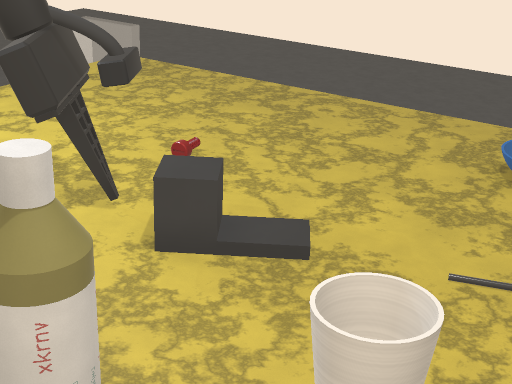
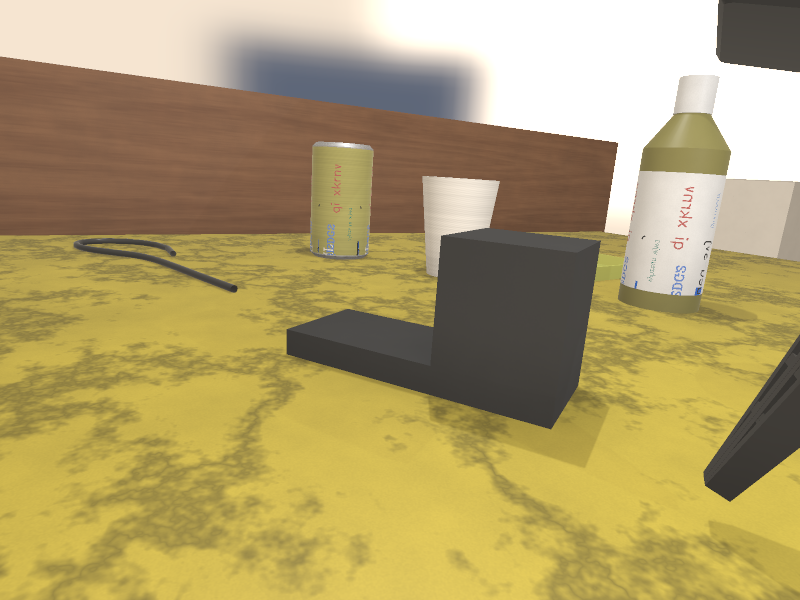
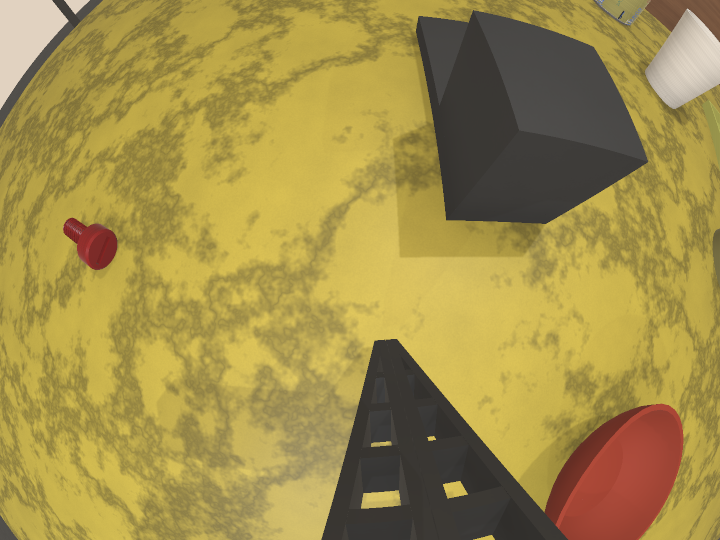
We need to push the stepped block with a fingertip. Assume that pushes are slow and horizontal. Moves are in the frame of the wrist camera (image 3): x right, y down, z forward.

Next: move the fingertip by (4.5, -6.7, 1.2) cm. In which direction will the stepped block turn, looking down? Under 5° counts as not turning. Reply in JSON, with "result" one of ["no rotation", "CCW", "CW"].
{"result": "no rotation"}

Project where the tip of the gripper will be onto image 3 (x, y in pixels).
(483, 186)

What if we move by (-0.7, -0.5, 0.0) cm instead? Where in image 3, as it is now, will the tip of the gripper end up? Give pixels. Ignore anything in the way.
(367, 335)
